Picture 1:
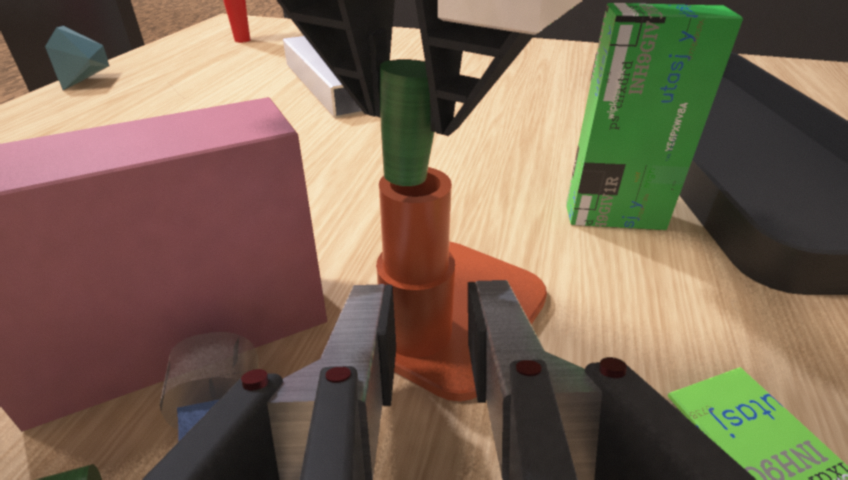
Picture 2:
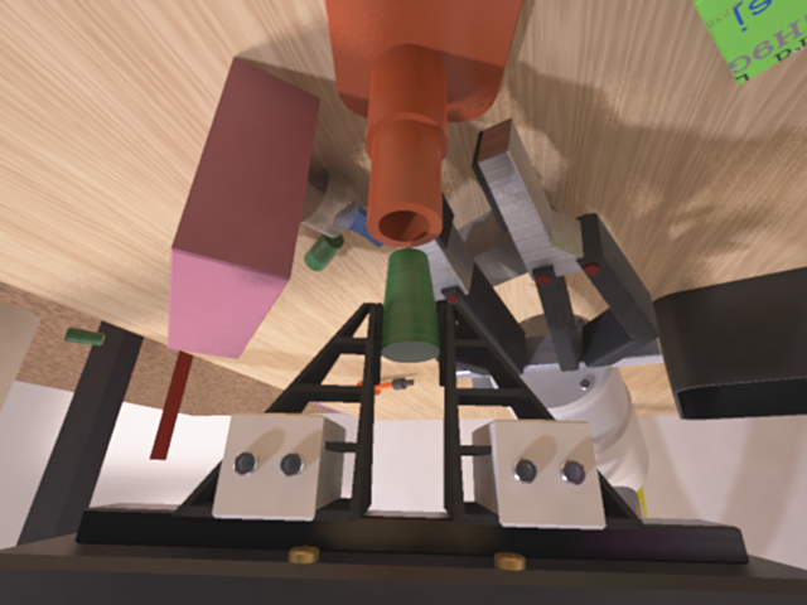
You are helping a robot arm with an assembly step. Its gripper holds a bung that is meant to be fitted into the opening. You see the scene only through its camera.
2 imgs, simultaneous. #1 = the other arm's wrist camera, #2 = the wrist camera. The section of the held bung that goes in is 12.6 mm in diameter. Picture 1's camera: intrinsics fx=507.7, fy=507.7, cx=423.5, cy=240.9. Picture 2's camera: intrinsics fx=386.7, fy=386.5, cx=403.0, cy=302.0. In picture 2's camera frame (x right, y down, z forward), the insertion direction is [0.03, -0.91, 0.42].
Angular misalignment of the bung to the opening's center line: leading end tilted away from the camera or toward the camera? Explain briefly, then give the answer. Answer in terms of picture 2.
If it were straight, the bung would be seen about 59° from end-on
It's seen about 55° from end-on
Its rear end leans 59 - 55 = 4° toward the camera, so its leading end points away from the camera
Answer: Away

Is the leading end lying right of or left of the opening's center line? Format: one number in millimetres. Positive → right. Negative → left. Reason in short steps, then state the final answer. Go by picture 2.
Leading end at (408, 259), opening at (404, 227)
Gap along the axis ≈ 5.7 mm
Pushed straight in, it lands at (408, 241)
Its miss has a component of 4.8 px right
Scale that way ≈ 3.88 px/mm
Offset = 4.8 / 3.88 = 1.2 mm
Answer: +1.2

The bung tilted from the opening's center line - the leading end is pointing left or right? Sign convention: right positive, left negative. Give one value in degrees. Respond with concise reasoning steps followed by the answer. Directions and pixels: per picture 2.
Leading end at (408, 259)
20 mm back along its center line: (410, 330)
If it were straight, that would be at (406, 332)
The difference has a component of 3.4 px right
At about 4.24 px/mm, that's 3.4 / 4.24 = 0.8 mm
Its rear end leans asin(0.8 / 20) = 2° that way, so its leading end points left
Answer: -2

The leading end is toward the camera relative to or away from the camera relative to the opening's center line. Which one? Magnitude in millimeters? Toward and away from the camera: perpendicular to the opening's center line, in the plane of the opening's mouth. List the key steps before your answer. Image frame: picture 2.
Picture 2: leading end at (408, 259), opening at (404, 227)
Picture 1: leading end at (404, 175), opening at (415, 183)
Let g be the gap along the axis, d the offset away from picture 2's camera, and s the offset to the right in picture 2
s ≈ 1.2 mm
In picture 2 it looks 8.3 mm out along the axis: 0.81 g + 0.59 d = 8.3
In picture 1 it looks 1.8 mm out along the axis: 0.86 g - 0.42 d - 0.28 s = 1.8
Solving: g = 5.6 mm, d = 6.4 mm
Answer: Away, 6.4 mm
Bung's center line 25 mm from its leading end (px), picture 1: (411, 71)
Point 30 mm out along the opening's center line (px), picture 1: (414, 66)
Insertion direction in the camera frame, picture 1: [0.00, 0.80, 0.60]
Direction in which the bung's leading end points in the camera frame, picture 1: [-0.08, 0.82, 0.57]
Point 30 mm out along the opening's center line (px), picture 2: (400, 340)
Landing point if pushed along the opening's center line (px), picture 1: (405, 195)

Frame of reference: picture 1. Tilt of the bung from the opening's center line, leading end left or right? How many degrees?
Left, 4°

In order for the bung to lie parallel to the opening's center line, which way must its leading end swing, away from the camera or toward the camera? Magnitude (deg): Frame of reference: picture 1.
Away, 2°

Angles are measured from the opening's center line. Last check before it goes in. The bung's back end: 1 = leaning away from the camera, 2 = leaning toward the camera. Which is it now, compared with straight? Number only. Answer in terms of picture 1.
1

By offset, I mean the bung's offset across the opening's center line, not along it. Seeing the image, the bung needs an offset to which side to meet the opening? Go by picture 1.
The right

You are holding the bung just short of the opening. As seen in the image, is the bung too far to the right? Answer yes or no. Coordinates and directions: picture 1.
No
